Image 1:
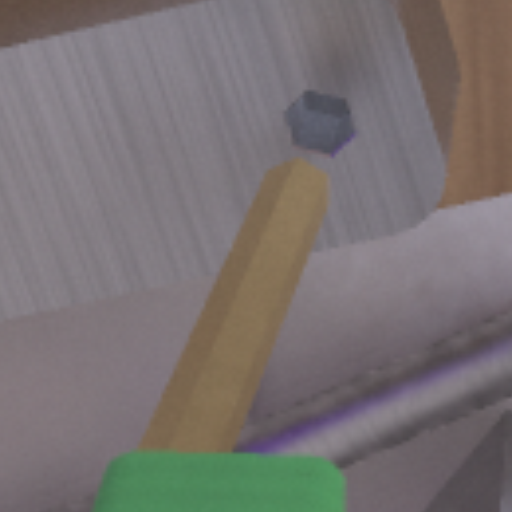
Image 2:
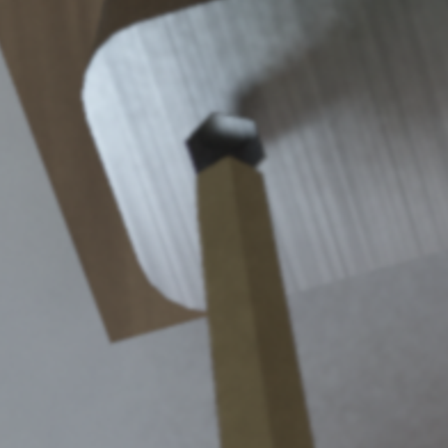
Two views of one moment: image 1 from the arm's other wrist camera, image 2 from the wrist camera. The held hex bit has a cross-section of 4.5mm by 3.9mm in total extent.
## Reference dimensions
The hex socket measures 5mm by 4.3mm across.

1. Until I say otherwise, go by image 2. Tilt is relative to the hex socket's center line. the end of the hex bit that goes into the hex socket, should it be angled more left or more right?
right
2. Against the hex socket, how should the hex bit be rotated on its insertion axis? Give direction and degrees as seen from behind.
Anticlockwise 16°
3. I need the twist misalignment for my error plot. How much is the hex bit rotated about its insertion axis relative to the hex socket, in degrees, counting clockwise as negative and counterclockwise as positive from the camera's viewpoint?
-16°
